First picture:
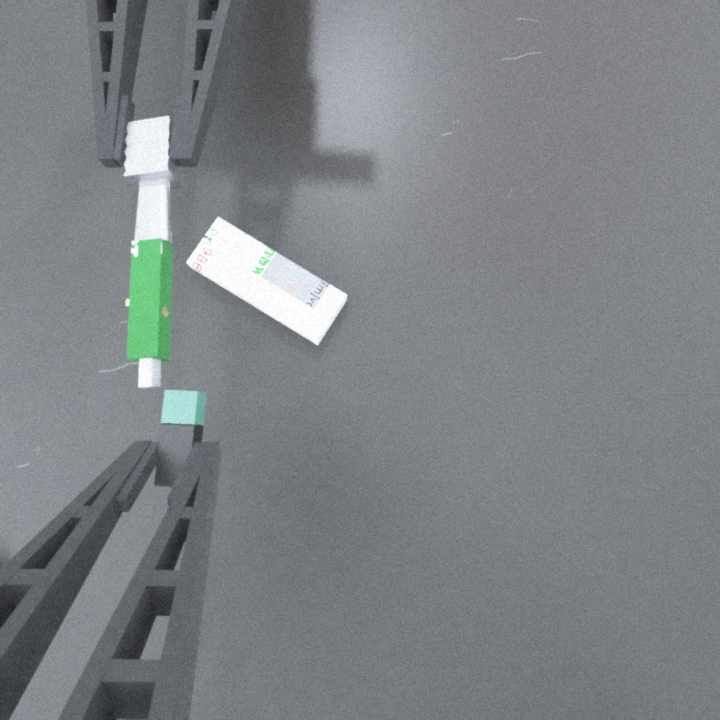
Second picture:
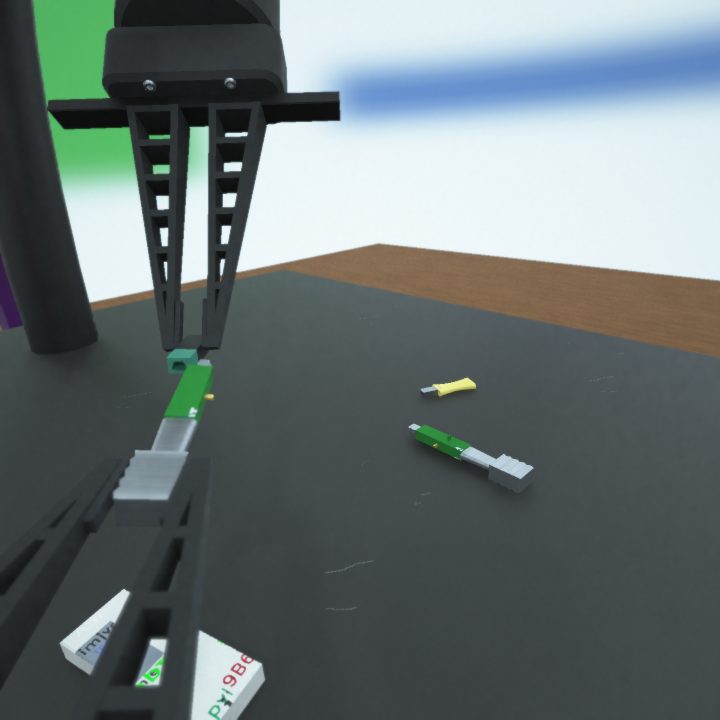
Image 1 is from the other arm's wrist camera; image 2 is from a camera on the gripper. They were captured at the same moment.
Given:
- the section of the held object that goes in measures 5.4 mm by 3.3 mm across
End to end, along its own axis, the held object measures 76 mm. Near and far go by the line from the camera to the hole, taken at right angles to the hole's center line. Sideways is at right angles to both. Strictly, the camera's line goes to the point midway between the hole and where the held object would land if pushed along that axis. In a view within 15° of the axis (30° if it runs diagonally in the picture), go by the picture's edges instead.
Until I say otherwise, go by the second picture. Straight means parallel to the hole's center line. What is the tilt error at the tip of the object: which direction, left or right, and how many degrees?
Left, 6.4°

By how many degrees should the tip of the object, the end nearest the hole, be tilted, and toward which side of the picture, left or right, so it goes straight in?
6.4° to the right

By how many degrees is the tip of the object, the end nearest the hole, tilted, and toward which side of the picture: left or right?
6.4° to the left

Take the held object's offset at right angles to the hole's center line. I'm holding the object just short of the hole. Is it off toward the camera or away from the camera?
It's off toward the camera.

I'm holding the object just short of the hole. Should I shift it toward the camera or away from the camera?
I should shift it away from the camera.

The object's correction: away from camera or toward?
Away from the camera.

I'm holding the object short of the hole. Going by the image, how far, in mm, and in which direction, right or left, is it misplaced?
6.6 mm, right

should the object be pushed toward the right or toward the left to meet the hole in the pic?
toward the left

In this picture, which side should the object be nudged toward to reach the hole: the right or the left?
It should be nudged toward the left.

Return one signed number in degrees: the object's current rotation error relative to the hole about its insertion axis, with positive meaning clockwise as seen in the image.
6.0

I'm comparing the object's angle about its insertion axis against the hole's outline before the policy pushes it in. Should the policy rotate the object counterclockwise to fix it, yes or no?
Yes.

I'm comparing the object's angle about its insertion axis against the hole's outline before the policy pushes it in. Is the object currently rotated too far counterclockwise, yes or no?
No.
